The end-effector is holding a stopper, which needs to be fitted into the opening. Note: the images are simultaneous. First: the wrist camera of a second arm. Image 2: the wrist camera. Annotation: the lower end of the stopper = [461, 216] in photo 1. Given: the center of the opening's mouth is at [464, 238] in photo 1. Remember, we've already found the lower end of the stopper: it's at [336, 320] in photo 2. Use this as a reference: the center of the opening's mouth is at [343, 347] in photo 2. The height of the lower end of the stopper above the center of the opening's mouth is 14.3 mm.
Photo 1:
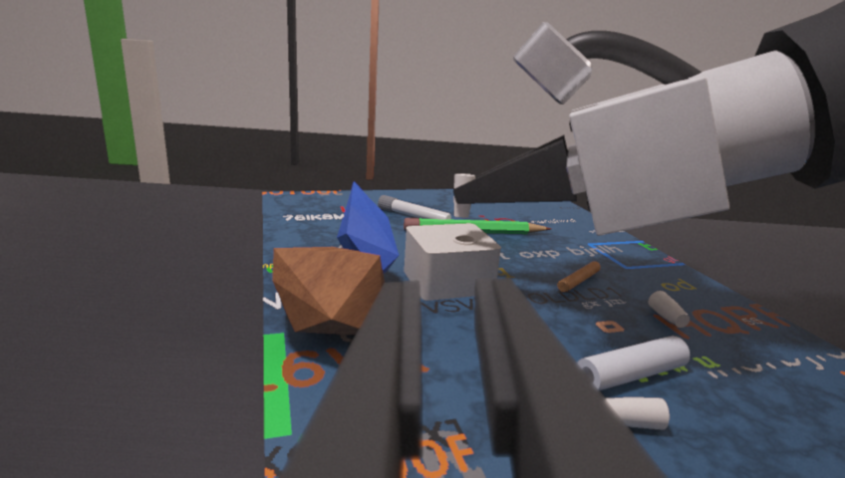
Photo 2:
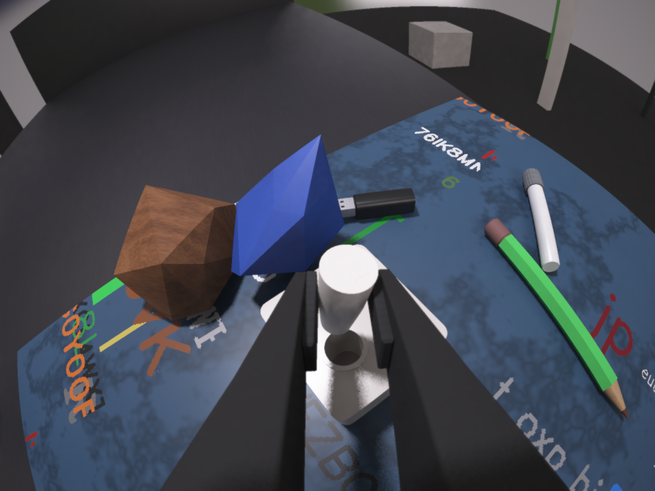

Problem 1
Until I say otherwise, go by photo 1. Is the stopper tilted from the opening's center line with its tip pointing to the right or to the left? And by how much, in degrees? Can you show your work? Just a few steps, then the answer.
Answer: Tip at [461, 216]
20 mm back along its center line: [464, 183]
If it were straight, that would be at [464, 184]
The difference has a component of 0.4 px to the left
At about 1.7 px/mm, that's 0.4 / 1.7 = 0.2 mm
Its upper end leans asin(0.2 / 20) = 1° that way, so its tip points to the right
Final answer: 1 degree right

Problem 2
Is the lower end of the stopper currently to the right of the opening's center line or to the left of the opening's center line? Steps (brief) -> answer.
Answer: Tip at [461, 216], opening at [464, 238]
Gap along the axis ≈ 14.3 mm
Pushed straight in, it lands at [459, 238]
Its miss has a component of 5.5 px to the left
Scale that way ≈ 1.64 px/mm
Offset = 5.5 / 1.64 = 3.4 mm
Final answer: left

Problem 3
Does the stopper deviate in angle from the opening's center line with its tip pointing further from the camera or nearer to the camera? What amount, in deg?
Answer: 11 degrees nearer

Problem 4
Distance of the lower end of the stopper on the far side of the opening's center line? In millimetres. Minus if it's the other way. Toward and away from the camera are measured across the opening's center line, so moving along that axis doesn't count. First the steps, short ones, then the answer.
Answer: Photo 1: tip at [461, 216], opening at [464, 238]
Photo 2: tip at [336, 320], opening at [343, 347]
Let g be the gap along the axis, d the offset away from photo 1's camera, and s the offset to the right in photo 1
s ≈ -3.4 mm
In photo 1 it looks 13.2 mm out along the axis: 0.94 g + 0.35 d = 13.2
In photo 2 it looks -0.5 mm across the axis (right is positive): 1.0 d + 0.03 s = -0.5
Solving: g = 14.2 mm, d = -0.4 mm
Final answer: -0.4

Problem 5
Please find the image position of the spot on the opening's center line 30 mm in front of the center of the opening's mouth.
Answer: [469, 191]

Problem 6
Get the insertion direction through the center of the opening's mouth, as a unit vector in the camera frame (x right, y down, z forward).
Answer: [-0.07, 0.93, 0.36]

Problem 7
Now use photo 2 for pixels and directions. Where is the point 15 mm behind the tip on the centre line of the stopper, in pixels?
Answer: [343, 292]

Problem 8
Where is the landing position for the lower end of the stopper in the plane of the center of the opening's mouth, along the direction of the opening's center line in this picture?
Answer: [340, 337]

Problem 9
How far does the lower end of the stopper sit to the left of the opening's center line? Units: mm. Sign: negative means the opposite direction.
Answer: 0.5
